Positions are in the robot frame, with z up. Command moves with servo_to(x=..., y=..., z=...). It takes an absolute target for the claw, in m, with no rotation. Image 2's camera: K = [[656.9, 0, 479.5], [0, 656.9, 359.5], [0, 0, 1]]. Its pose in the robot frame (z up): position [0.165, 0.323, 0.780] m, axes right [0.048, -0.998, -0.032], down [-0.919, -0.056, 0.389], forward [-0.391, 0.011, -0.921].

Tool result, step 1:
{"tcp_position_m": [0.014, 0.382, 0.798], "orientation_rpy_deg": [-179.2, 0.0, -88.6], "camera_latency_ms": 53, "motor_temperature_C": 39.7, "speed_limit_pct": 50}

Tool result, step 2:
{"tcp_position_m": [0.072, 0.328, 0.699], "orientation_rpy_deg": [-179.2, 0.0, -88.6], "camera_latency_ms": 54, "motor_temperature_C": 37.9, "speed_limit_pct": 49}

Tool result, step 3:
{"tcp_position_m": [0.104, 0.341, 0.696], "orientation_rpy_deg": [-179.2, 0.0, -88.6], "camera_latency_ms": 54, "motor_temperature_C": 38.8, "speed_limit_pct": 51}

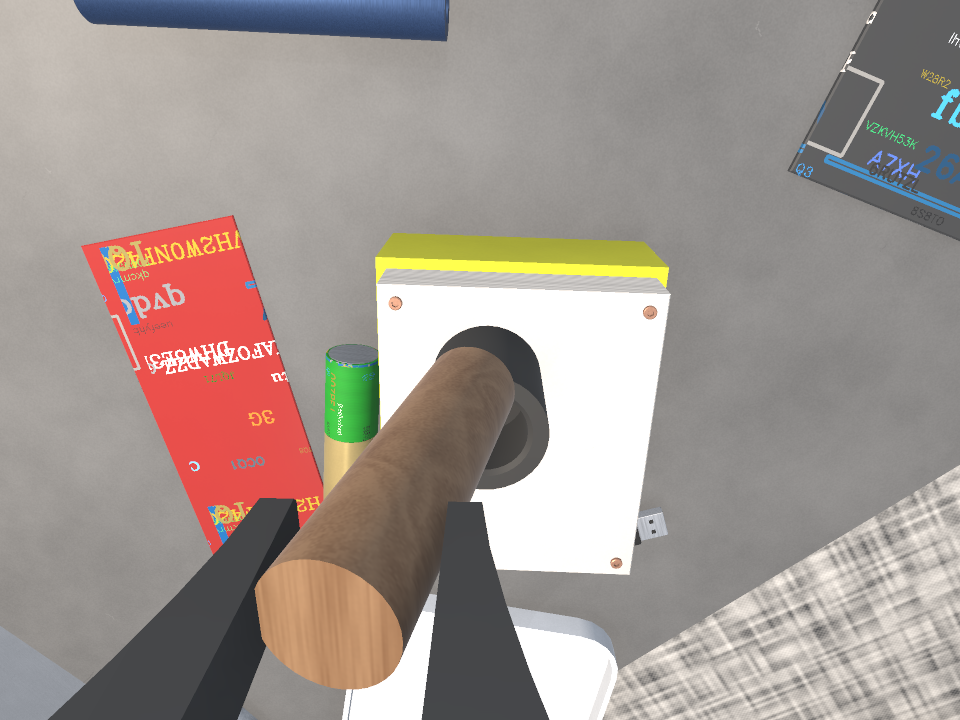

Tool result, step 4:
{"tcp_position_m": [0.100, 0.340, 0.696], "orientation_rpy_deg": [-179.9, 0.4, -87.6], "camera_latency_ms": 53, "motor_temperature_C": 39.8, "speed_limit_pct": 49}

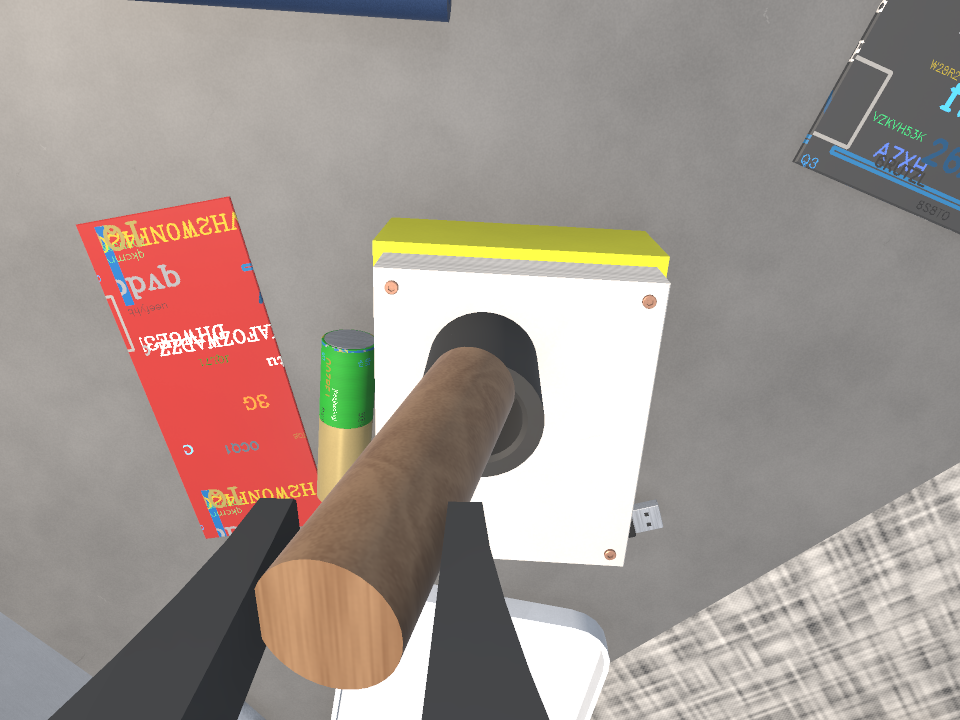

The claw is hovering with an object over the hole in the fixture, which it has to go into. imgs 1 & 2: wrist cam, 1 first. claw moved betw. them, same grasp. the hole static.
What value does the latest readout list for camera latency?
53 ms
